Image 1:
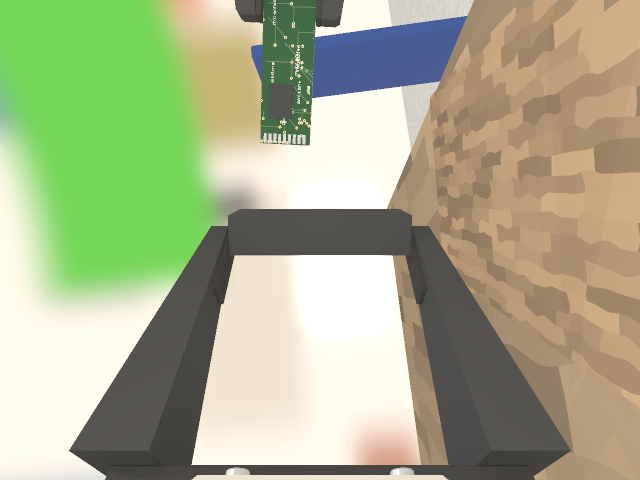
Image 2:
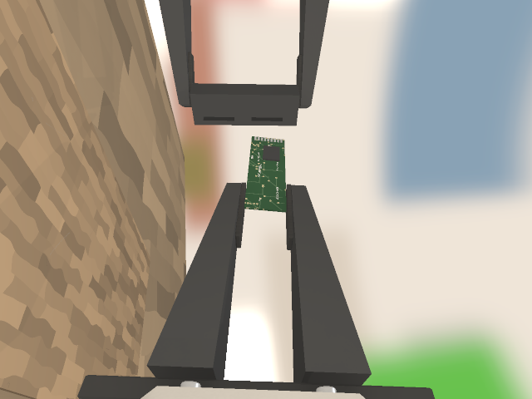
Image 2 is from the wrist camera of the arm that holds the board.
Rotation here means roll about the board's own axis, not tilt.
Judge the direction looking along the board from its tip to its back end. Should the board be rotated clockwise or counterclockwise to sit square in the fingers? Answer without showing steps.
clockwise
